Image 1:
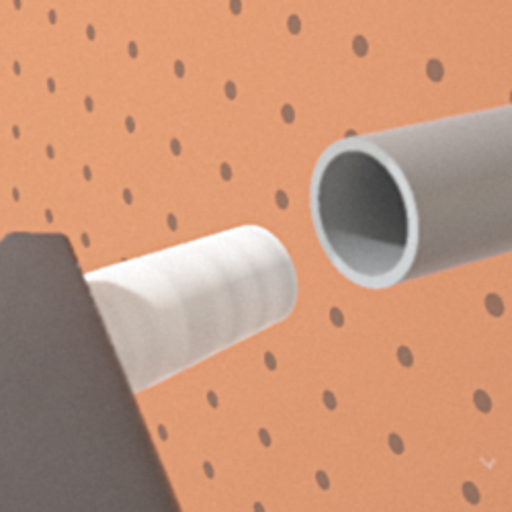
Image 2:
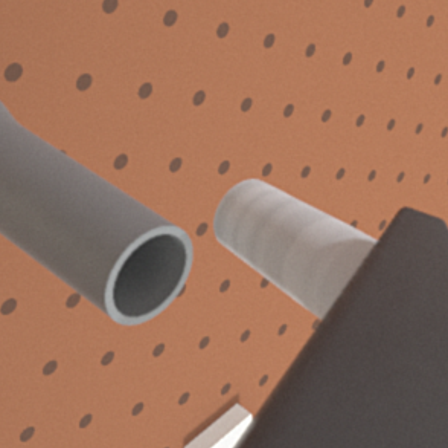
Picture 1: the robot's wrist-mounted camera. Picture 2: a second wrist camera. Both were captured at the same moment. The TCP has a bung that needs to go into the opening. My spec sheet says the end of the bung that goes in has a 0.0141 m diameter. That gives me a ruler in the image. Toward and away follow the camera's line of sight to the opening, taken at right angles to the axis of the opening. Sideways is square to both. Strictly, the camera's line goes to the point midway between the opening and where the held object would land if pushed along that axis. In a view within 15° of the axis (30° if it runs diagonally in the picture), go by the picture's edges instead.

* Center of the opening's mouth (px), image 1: (361, 213)
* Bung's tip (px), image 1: (259, 274)
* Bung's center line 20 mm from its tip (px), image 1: (137, 322)
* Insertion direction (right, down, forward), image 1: [0.86, -0.14, 0.49]
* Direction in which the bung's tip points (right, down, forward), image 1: [0.79, -0.20, 0.58]
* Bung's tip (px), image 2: (243, 213)
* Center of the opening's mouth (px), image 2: (150, 275)
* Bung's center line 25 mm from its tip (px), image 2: (345, 277)
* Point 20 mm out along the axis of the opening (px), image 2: (237, 336)
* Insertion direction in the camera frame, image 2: [-0.78, -0.36, 0.52]
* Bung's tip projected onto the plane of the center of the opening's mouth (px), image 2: (231, 205)
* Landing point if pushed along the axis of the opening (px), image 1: (279, 269)
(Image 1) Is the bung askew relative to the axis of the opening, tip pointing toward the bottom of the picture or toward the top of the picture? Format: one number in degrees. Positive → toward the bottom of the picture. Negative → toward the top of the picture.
-5
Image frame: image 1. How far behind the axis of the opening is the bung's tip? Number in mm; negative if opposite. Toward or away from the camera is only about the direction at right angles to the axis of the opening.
17.3
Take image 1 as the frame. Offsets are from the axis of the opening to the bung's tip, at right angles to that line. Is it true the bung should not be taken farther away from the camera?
Yes
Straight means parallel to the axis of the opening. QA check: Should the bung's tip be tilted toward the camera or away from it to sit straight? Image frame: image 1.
The tip should be tilted 5° toward the camera.
